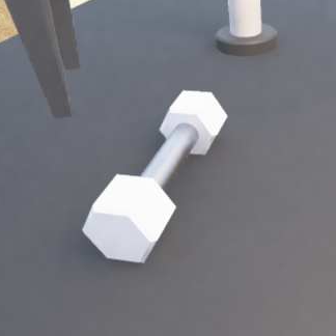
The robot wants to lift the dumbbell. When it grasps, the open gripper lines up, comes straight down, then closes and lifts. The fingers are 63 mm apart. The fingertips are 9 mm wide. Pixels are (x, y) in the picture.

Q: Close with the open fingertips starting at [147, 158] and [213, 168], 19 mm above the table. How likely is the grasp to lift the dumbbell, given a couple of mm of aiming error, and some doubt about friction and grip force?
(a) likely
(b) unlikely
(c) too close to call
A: c
